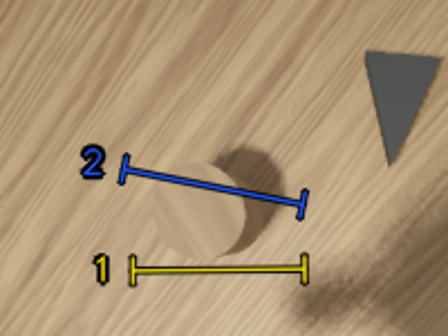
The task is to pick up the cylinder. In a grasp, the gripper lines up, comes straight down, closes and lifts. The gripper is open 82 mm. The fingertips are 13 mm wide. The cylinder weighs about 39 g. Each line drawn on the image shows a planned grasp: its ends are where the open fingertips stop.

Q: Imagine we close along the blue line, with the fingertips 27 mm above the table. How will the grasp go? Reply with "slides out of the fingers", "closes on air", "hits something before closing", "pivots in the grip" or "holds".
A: holds
